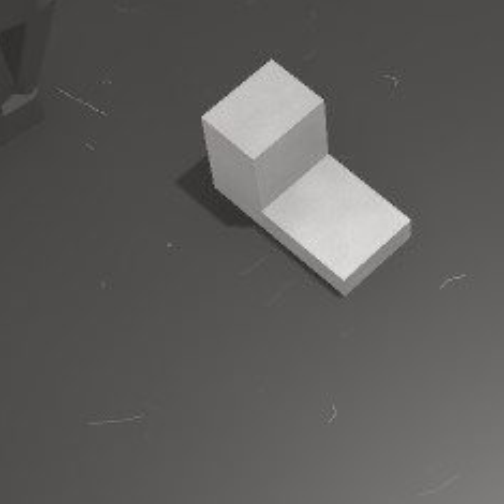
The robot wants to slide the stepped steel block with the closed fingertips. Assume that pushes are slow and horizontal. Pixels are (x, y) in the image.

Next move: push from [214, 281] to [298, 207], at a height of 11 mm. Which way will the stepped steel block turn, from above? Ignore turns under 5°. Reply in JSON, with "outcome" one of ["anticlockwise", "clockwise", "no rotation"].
{"outcome": "anticlockwise"}
